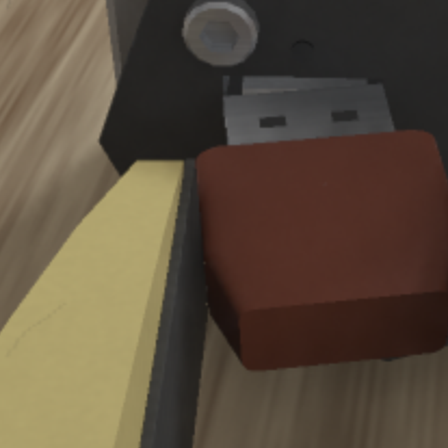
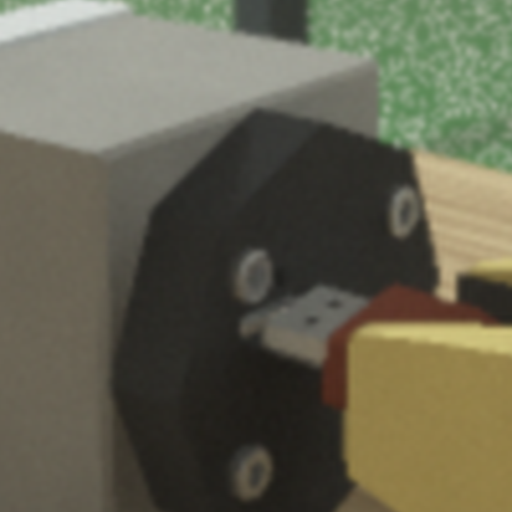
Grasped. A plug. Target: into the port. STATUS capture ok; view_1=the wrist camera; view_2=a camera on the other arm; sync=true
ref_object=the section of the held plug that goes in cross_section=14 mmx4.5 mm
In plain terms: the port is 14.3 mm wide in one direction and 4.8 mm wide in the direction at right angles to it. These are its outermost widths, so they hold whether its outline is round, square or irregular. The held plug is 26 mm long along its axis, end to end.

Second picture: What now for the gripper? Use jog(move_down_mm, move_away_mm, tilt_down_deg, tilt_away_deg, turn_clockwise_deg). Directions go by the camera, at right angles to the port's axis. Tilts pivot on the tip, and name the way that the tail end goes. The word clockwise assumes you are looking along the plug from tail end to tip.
jog(0.1, 0.0, -1, -12, 0)
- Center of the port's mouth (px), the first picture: (303, 100)
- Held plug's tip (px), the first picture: (303, 108)
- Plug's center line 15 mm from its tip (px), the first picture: (325, 225)
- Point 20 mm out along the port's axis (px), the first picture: (289, 242)
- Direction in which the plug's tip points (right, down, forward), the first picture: [-0.14, -0.67, 0.73]
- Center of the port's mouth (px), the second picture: (279, 318)
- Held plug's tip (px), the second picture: (289, 320)
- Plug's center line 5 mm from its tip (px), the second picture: (326, 331)
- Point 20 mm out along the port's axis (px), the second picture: (419, 358)
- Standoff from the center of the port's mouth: 1.4 mm
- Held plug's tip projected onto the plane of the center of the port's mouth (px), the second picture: (280, 317)
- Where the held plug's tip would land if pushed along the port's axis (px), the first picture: (303, 99)
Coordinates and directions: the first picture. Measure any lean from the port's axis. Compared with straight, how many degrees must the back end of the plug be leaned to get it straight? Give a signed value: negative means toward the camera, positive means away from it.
-5°
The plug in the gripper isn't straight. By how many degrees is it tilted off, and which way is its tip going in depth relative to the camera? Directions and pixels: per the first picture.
5°, tip toward the camera
